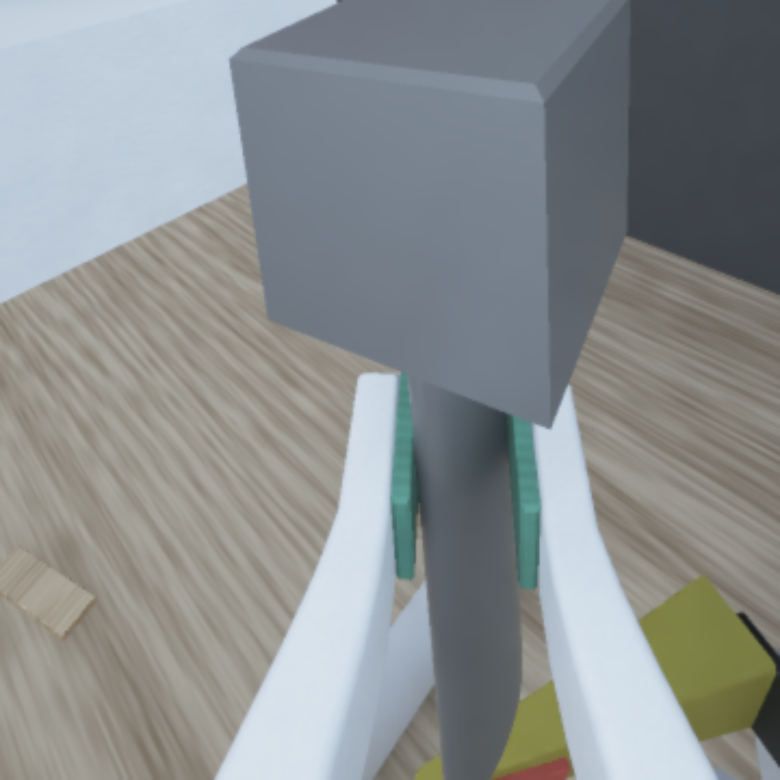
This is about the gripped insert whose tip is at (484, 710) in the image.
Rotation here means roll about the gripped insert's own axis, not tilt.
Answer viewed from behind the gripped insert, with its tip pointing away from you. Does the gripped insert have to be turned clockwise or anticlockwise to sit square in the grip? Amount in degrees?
25 degrees anticlockwise

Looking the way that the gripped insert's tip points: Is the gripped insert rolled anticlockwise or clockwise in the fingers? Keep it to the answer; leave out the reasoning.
Clockwise
